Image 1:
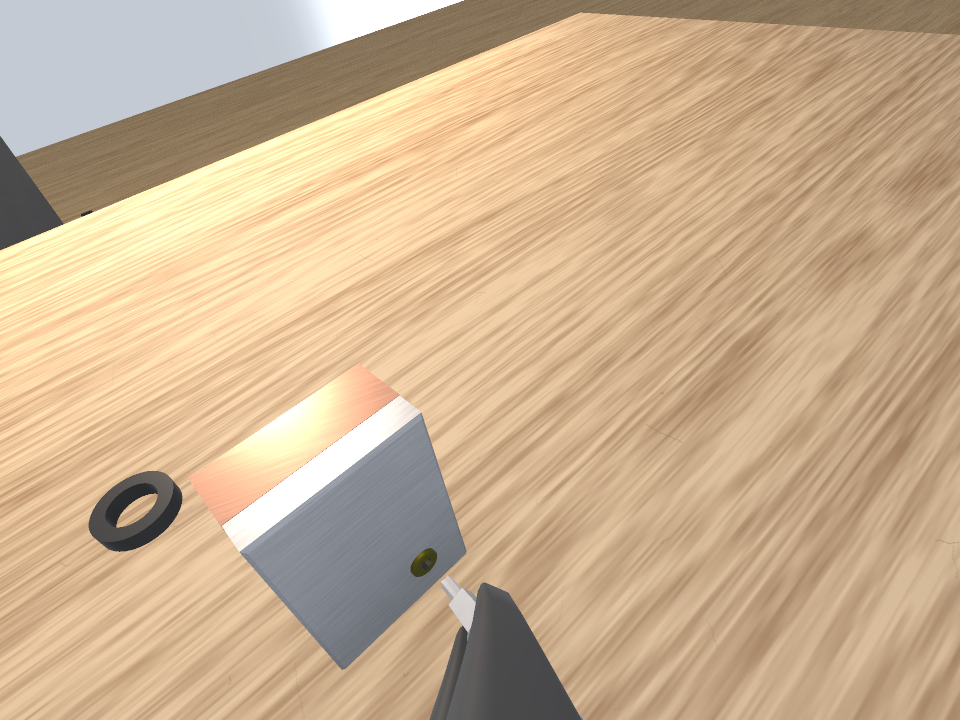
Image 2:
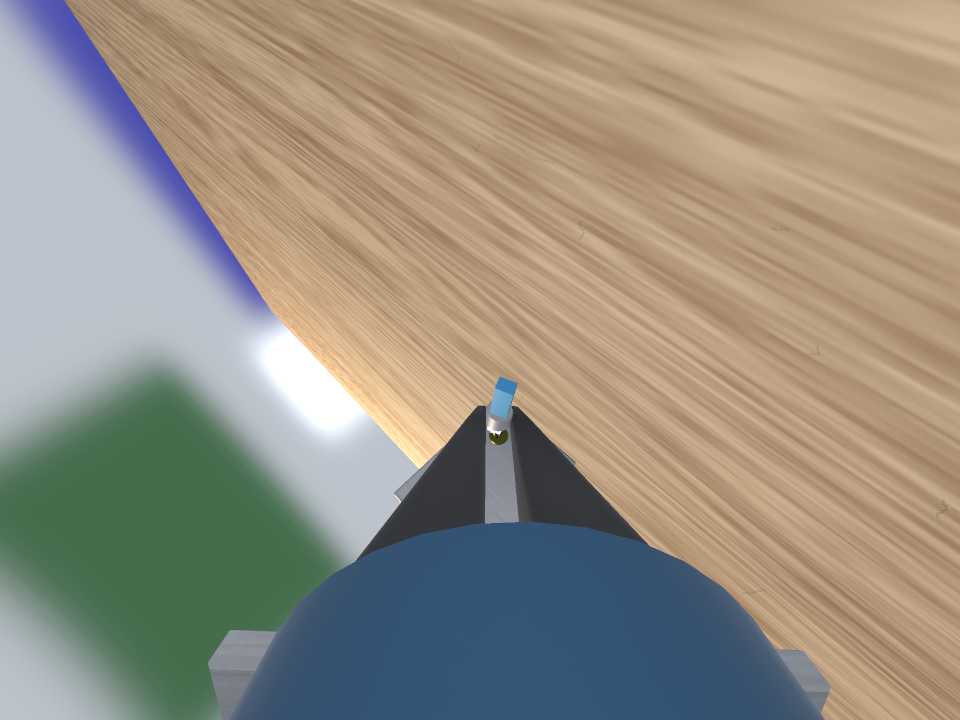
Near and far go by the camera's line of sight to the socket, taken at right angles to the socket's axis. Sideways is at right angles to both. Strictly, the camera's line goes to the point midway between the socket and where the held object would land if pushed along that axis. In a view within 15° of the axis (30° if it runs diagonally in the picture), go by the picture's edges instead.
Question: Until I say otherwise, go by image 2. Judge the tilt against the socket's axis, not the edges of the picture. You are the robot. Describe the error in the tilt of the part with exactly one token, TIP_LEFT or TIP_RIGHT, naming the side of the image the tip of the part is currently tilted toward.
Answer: TIP_LEFT

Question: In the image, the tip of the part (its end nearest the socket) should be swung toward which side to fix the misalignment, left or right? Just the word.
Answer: right

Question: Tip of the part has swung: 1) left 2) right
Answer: 1

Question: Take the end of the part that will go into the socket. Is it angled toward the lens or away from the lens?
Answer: Away from the lens

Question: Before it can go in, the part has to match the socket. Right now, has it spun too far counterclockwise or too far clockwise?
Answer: counterclockwise

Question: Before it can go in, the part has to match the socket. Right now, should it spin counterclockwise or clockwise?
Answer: clockwise

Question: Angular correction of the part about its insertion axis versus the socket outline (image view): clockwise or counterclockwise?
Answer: clockwise

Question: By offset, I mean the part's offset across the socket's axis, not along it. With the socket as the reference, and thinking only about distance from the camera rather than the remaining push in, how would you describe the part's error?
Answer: Closer to the camera than the target

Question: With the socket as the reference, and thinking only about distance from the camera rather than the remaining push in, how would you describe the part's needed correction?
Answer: Further from the camera

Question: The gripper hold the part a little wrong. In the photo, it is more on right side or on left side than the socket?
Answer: Left side

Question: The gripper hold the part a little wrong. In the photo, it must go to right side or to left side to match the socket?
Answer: Right side

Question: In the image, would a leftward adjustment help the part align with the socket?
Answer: No
